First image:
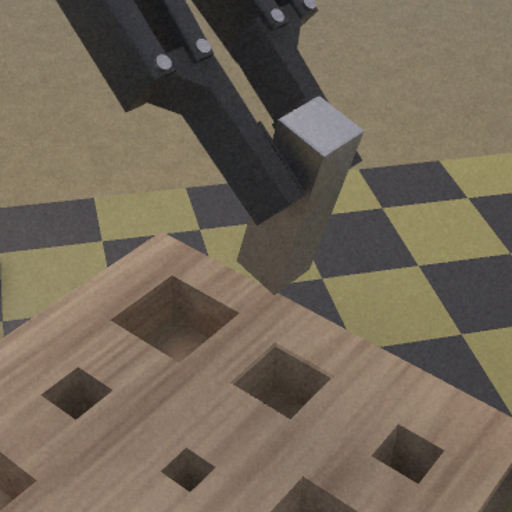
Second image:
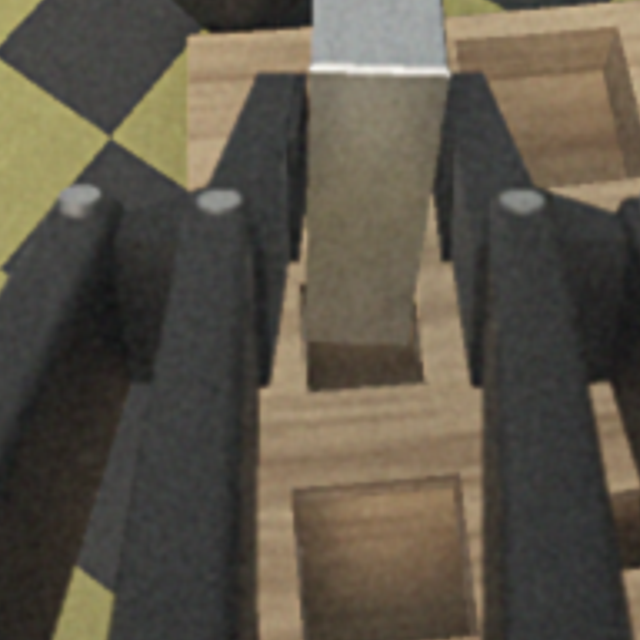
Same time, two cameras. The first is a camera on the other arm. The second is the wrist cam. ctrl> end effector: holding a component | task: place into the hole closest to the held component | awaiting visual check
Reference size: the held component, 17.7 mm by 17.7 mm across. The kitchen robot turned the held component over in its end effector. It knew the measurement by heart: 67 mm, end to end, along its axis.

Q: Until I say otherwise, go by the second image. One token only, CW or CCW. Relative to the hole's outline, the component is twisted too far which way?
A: CW
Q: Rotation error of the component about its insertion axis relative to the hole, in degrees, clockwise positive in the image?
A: +5
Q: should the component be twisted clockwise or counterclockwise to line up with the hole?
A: counterclockwise
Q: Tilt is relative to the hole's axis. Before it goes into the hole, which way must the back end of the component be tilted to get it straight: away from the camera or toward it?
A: The back end must be tilted 15° toward the camera.
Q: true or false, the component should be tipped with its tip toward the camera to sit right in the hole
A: false
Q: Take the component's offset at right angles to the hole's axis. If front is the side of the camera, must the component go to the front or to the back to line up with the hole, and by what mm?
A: To the back, 8.5 mm.
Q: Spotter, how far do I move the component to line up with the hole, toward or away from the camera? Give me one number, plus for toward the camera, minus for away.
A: -8.5 mm
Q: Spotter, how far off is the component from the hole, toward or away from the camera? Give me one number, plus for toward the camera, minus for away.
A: +8.5 mm
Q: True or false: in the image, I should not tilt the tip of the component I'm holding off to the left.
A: True
